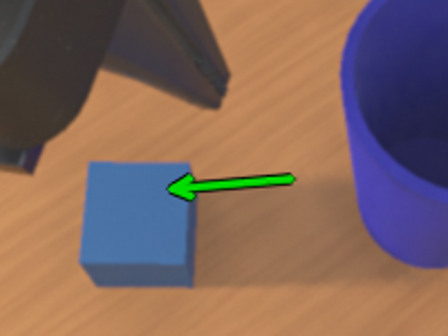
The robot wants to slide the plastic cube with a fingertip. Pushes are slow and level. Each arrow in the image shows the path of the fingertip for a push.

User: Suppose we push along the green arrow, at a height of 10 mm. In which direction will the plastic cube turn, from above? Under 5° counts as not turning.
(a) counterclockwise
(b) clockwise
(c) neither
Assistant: a
